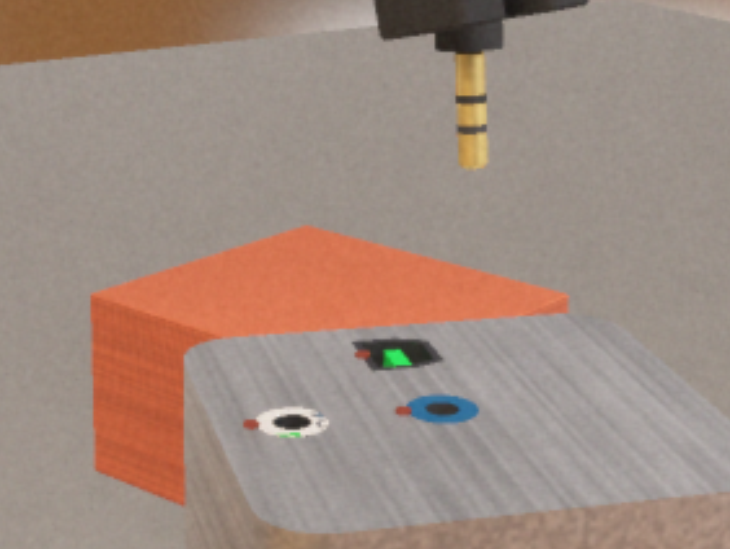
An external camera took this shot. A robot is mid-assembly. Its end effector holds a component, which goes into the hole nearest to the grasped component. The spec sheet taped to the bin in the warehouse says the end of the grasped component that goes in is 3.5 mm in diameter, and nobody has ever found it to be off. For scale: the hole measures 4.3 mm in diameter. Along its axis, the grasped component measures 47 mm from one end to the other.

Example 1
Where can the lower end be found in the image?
(473, 167)

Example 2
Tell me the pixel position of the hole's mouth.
(442, 409)

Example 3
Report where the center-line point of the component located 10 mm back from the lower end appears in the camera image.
(470, 83)

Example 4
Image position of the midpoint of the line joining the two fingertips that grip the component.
(487, 22)

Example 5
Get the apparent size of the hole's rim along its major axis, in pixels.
35

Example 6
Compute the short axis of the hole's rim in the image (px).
13

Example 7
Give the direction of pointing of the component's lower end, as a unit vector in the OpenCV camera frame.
[0.04, 0.98, 0.18]

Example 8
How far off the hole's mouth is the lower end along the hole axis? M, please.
0.030 m

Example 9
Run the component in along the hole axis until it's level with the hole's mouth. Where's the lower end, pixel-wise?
(463, 403)

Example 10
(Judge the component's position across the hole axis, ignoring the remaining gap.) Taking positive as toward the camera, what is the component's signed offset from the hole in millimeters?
-2 mm

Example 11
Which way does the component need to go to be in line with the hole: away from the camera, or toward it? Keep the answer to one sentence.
It needs to go toward the camera.

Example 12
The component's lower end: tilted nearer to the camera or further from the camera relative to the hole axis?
Nearer

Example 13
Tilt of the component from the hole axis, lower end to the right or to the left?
Right

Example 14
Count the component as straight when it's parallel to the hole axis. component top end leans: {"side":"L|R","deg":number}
{"side":"L","deg":4}
